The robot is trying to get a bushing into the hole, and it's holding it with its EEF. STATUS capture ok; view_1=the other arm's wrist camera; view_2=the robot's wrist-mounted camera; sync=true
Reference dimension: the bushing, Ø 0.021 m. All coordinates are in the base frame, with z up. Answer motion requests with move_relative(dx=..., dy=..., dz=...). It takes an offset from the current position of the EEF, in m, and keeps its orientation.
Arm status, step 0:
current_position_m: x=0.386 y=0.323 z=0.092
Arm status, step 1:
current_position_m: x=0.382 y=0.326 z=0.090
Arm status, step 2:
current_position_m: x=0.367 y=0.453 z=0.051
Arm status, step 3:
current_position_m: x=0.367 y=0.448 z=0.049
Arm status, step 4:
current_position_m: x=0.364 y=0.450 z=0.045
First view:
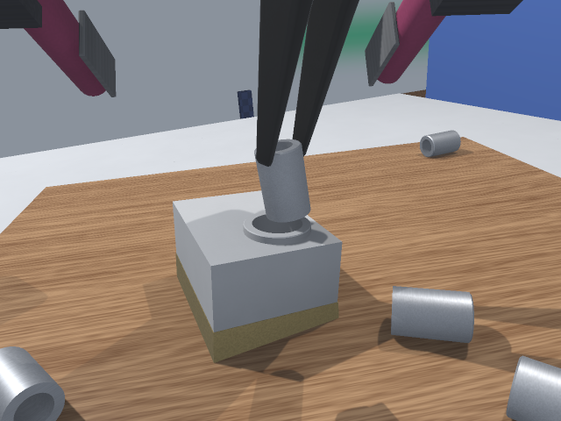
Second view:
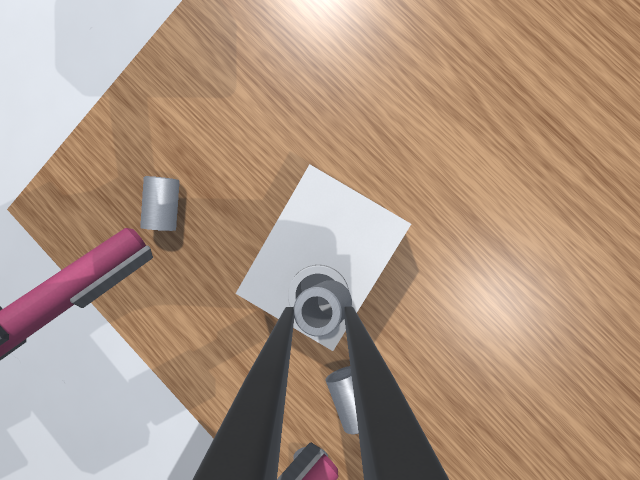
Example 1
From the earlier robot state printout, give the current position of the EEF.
x=0.364 y=0.450 z=0.045
